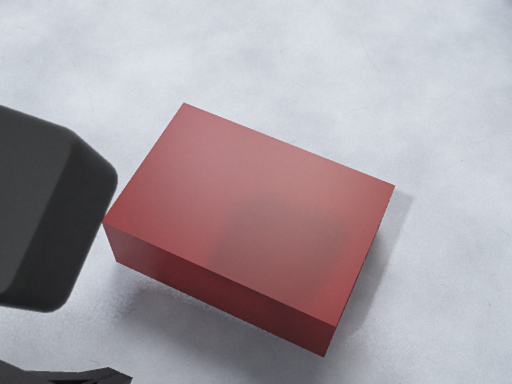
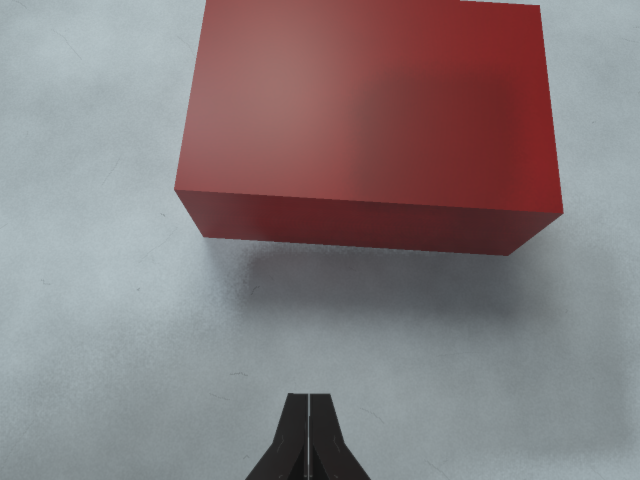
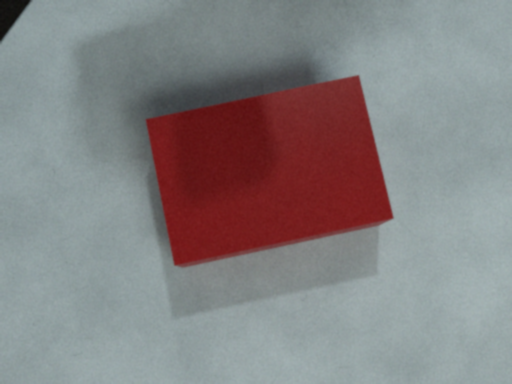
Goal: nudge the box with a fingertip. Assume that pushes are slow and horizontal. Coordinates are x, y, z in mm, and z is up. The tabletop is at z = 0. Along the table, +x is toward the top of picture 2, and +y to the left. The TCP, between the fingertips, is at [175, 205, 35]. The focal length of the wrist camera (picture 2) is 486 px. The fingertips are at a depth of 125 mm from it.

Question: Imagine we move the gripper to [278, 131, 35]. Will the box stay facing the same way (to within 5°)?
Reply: No

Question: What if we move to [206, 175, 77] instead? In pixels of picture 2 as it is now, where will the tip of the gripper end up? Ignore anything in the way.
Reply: [460, 270]
